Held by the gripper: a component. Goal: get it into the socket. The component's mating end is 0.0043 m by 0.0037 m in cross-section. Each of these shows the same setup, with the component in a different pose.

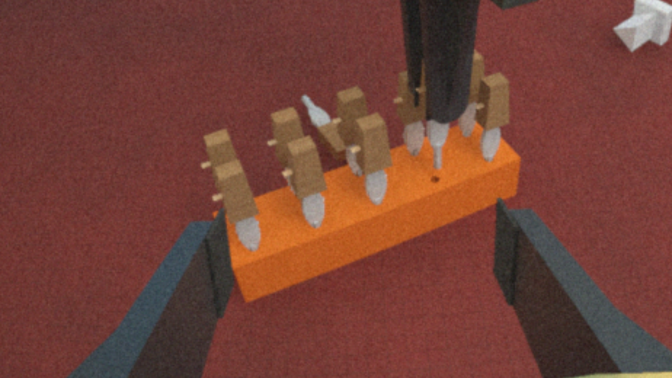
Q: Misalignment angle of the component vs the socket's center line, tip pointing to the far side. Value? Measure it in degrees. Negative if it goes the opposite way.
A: 0

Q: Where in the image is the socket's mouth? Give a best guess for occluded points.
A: (434, 179)

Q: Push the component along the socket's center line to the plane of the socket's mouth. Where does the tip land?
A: (437, 176)

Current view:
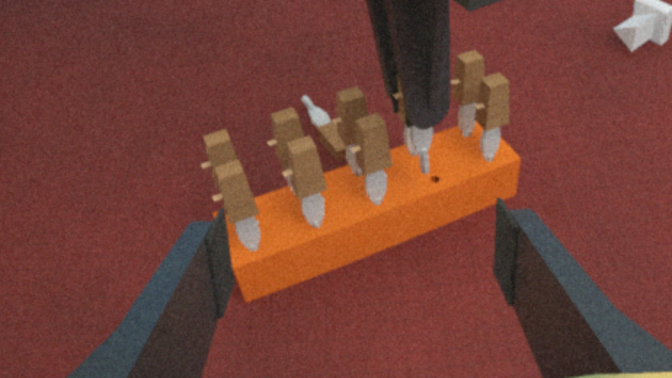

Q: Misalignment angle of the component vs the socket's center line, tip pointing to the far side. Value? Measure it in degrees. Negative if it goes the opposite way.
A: +2

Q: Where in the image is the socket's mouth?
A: (434, 179)

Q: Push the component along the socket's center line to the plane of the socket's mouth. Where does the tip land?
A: (425, 192)

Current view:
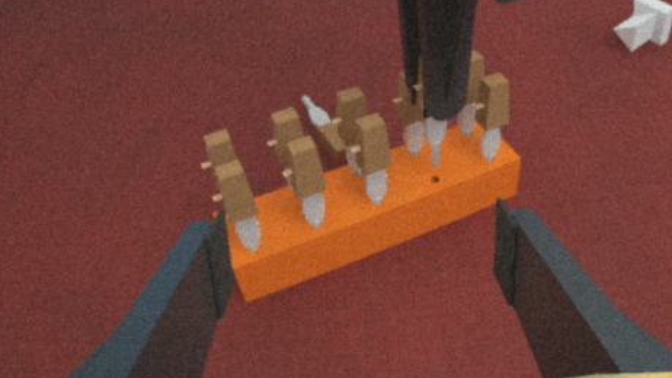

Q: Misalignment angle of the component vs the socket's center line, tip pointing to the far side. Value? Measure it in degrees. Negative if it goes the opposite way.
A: 0

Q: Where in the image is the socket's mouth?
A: (434, 179)

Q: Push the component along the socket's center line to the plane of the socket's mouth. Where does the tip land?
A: (434, 179)

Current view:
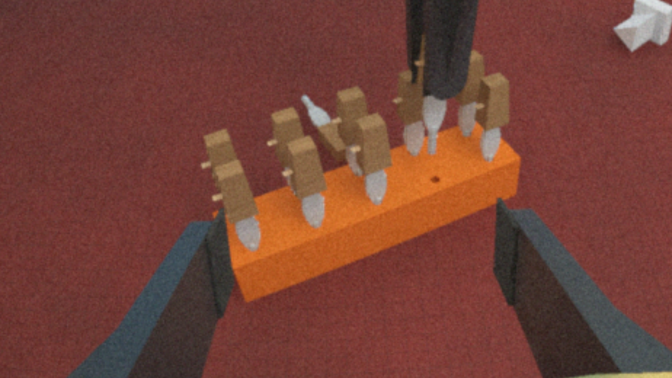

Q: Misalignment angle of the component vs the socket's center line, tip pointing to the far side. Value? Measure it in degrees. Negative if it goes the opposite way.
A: -5

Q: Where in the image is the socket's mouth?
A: (434, 179)

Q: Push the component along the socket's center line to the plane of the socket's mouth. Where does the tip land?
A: (431, 180)

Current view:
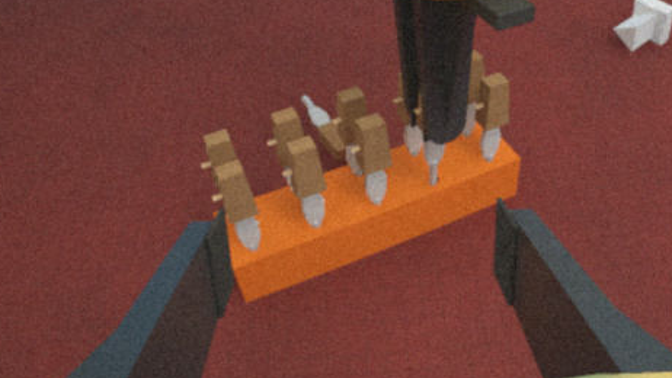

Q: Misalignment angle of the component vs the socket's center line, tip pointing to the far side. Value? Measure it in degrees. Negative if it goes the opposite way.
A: +2

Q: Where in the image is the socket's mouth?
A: (434, 179)

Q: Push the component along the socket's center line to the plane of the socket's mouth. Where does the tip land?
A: (432, 184)

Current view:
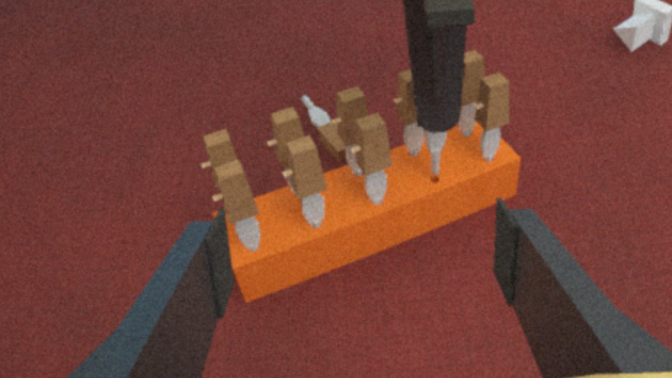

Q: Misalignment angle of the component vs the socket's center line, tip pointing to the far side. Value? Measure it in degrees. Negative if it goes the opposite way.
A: 0

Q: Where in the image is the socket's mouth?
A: (434, 179)

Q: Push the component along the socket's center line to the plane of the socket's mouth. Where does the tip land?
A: (435, 179)

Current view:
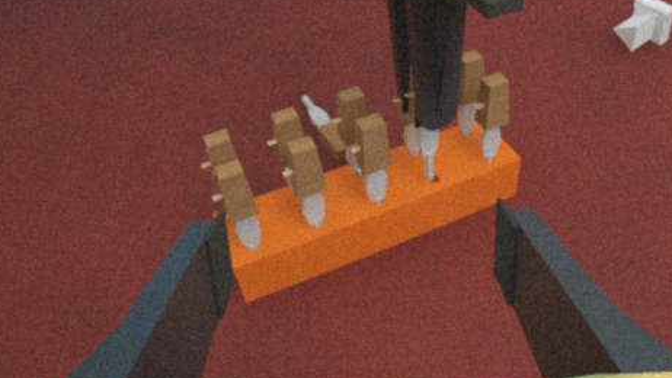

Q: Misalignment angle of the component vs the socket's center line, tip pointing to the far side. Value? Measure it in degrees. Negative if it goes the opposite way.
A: -5

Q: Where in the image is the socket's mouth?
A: (434, 179)

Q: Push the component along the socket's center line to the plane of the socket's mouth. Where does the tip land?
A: (429, 183)
